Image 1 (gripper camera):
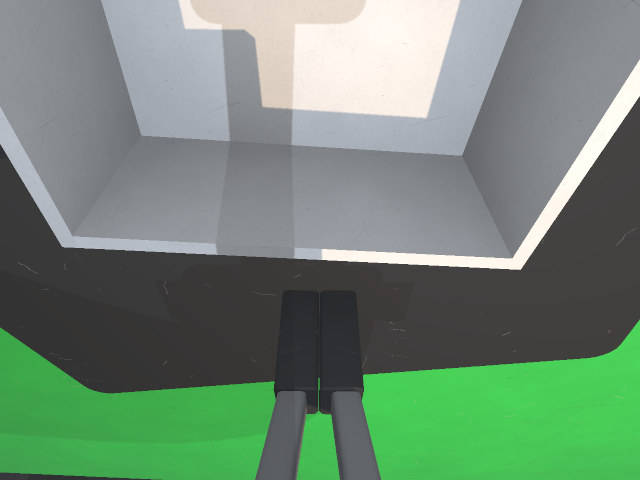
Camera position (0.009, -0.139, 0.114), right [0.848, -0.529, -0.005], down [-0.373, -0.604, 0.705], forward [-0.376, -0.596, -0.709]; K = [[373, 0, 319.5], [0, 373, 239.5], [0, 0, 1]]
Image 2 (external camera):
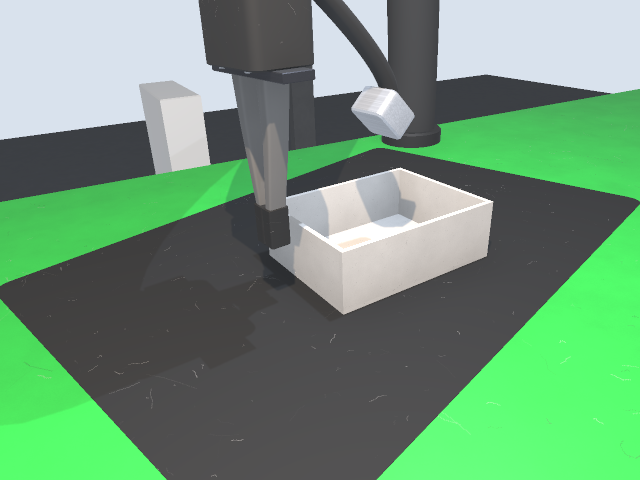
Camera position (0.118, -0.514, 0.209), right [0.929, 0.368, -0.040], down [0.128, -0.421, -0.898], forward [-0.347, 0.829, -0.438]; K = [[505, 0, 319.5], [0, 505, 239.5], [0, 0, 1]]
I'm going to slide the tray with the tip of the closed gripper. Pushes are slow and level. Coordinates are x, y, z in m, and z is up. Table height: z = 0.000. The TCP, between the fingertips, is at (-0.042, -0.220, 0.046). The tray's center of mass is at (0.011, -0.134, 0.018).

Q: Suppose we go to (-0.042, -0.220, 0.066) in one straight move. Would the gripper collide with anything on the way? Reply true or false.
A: false
